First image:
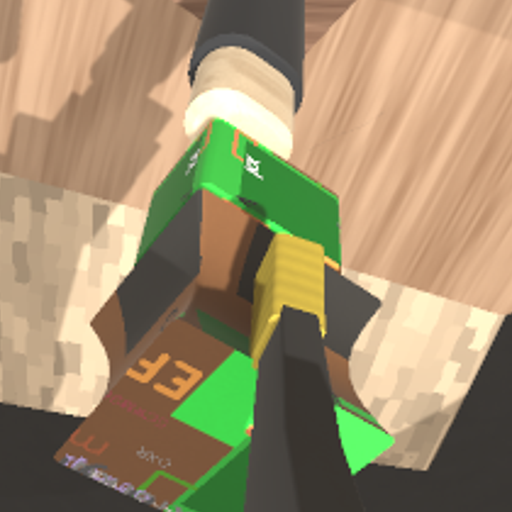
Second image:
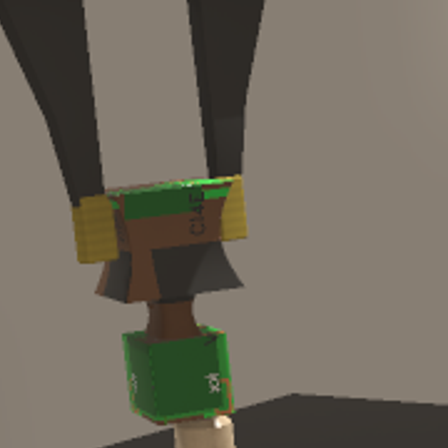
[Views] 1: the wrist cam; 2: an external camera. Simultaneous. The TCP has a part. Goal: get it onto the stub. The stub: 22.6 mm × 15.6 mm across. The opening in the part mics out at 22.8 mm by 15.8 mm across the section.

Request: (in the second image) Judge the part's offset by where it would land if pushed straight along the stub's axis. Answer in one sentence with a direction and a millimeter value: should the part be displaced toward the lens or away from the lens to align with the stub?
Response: It should be displaced 9.7 mm away from the lens.
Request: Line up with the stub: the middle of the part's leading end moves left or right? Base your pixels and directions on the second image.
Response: Right
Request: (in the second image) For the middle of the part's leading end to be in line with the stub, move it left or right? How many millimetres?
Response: Right, 5.5 mm
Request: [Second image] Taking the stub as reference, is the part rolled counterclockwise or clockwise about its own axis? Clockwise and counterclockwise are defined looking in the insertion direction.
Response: Counterclockwise
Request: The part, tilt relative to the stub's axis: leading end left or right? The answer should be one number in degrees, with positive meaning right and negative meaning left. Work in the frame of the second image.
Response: 0
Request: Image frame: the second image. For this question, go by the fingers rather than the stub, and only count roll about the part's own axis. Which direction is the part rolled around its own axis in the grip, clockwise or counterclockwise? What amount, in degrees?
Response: Clockwise, 17°
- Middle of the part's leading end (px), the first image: (245, 196)
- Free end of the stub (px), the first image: (237, 139)
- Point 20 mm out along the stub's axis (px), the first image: (230, 194)
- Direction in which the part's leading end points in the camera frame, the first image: [0.02, -0.69, 0.72]
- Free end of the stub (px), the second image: (201, 415)
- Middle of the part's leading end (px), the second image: (182, 412)
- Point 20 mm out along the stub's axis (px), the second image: (193, 349)
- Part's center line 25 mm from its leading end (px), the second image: (172, 327)
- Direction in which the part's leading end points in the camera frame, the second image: [0.10, 0.97, 0.21]
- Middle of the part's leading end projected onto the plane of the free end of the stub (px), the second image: (183, 423)
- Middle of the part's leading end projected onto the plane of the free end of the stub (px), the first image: (246, 187)
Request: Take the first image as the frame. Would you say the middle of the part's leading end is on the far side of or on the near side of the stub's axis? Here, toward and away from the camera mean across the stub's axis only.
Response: Far side
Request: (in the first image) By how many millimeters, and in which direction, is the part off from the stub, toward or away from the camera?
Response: 10.8 mm away from the camera
